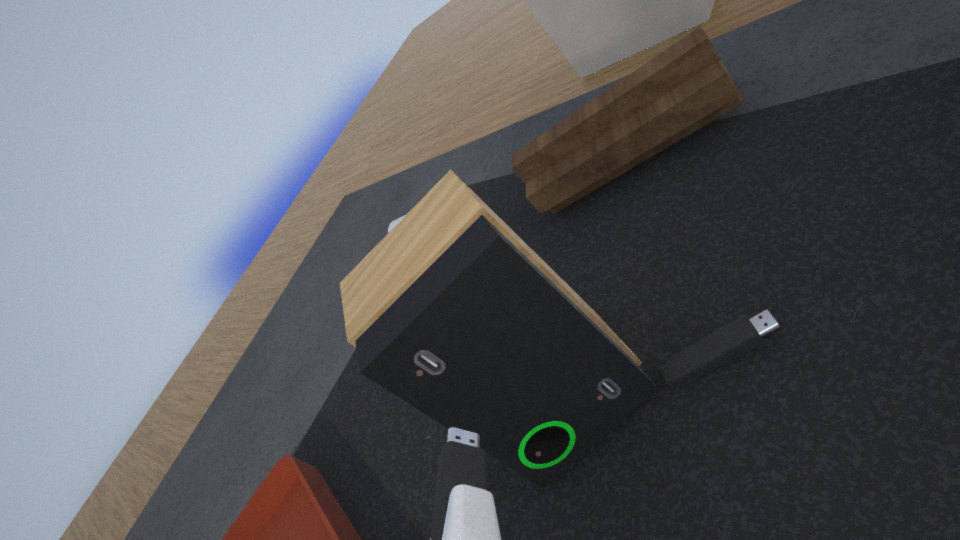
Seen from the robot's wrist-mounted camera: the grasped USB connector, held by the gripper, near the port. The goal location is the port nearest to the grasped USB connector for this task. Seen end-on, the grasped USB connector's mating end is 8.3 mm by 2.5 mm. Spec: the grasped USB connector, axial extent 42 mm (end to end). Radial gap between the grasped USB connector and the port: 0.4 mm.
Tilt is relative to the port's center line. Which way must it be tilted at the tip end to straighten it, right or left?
left
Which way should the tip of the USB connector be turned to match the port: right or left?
Left
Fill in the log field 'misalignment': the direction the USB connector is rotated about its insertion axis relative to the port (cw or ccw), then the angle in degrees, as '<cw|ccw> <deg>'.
ccw 29
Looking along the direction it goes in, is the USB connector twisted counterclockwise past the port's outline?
Yes.
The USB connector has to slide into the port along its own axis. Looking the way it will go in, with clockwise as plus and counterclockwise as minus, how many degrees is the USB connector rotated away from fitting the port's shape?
-29°
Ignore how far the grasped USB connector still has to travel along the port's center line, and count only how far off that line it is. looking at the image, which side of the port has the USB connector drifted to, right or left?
right
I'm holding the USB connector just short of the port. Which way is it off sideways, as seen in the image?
Right.
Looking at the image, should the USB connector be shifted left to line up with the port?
Yes
